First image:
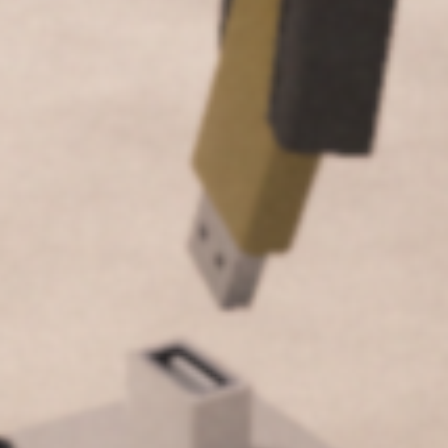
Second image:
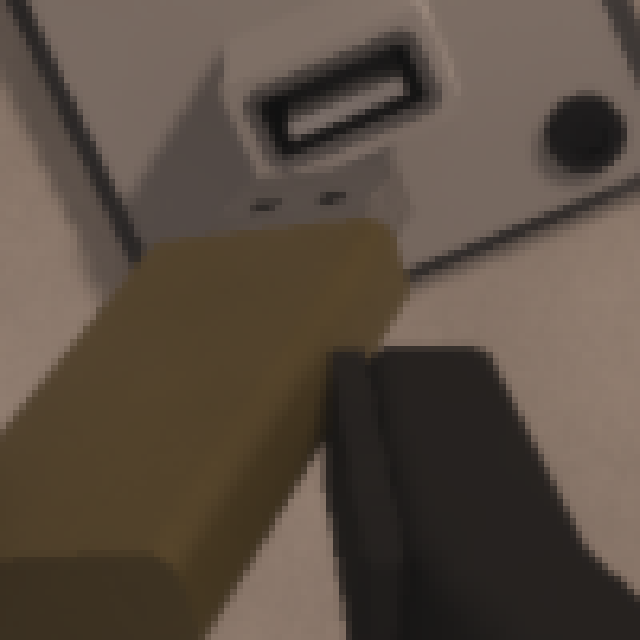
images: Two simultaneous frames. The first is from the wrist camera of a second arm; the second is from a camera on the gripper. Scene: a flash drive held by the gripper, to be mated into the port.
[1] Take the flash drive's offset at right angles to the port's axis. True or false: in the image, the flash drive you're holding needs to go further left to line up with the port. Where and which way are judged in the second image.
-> False
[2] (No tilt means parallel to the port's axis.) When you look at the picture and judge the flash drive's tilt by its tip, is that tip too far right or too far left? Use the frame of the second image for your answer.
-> The tip is too far right.
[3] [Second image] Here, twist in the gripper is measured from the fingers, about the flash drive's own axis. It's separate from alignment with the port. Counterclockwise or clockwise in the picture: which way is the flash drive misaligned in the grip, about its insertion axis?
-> counterclockwise
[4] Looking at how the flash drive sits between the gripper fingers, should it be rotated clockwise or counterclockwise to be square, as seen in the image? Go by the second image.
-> Clockwise
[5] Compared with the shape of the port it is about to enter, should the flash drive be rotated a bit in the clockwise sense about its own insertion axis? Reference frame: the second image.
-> No
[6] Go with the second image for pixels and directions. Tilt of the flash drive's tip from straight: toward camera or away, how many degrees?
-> Toward, 8°
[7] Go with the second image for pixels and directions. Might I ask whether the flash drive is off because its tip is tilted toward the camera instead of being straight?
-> Yes
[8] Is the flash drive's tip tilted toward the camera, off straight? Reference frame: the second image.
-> Yes.
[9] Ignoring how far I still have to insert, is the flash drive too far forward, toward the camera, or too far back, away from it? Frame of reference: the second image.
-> It's too far back.
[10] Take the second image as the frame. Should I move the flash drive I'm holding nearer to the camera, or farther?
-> I should move it nearer.
